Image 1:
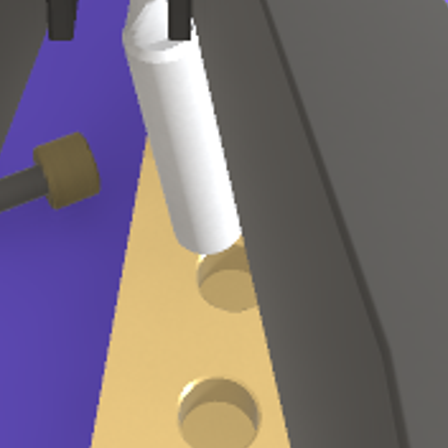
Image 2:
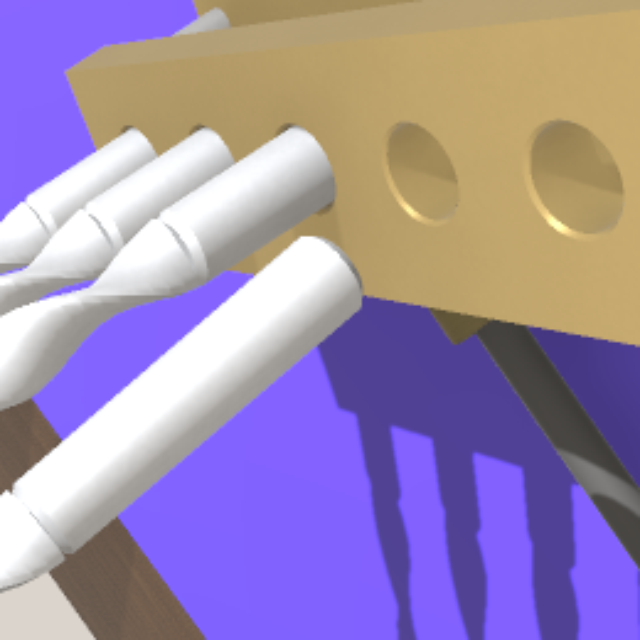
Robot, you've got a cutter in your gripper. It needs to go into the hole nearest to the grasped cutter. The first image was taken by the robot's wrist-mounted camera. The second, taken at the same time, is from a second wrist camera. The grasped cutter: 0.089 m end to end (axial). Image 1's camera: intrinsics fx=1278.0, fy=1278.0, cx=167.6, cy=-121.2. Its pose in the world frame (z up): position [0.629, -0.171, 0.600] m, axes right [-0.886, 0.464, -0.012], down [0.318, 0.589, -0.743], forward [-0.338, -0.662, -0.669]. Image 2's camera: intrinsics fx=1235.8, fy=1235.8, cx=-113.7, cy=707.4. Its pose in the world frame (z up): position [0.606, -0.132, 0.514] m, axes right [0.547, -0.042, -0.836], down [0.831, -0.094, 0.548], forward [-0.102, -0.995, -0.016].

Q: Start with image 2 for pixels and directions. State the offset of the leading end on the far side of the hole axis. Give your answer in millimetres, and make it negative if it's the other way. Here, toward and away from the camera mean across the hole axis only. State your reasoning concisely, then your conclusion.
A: Image 2: leading end at (335, 268), hole at (418, 175)
Image 1: leading end at (209, 227), hole at (233, 275)
Let g be the gap along the axis, d the offset away from image 2's camera, and s the offset downward in image 2
s ≈ 3.3 mm
In image 2 it looks 10.4 mm out along the axis: 0.85 g + 0.52 d - 0.01 s = 10.4
In image 1 it looks 6.0 mm out along the axis: 0.51 g + 0.81 d - 0.29 s = 6.0
Solving: g = 11.4 mm, d = 1.4 mm
=> 1.4
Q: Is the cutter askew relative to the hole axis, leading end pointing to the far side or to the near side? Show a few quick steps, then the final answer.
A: If it were straight, the cutter would be seen about 63° from end-on
It's seen about 67° from end-on
Its back end leans 67 - 63 = 4° to the far side, so its leading end points to the near side
=> Near side
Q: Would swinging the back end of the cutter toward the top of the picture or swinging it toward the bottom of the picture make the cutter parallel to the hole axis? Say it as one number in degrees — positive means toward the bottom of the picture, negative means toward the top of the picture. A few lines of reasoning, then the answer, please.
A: Leading end at (335, 268)
30 mm back along its center line: (110, 461)
If it were straight, that would be at (91, 427)
The difference has a component of 38.9 px toward the bottom of the picture
At about 9.72 px/mm, that's 38.9 / 9.72 = 4.0 mm
Its back end leans asin(4.0 / 30) = 8° that way, so its leading end points toward the top of the picture
=> -8
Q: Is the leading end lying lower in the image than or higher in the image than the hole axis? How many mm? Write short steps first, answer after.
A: Leading end at (335, 268), hole at (418, 175)
Gap along the axis ≈ 11.5 mm
Pushed straight in, it lands at (428, 207)
Its miss has a component of 32.6 px toward the bottom of the picture
Scale that way ≈ 9.88 px/mm
Offset = 32.6 / 9.88 = 3.3 mm
=> 3.3 mm lower
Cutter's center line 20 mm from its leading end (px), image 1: (187, 134)
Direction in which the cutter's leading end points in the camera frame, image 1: [0.16, 0.75, 0.64]
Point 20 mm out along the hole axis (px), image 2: (254, 282)
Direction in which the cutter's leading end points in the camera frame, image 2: [0.76, -0.65, -0.07]
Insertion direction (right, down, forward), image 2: [0.84, -0.55, 0.02]
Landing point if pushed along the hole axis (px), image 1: (208, 273)
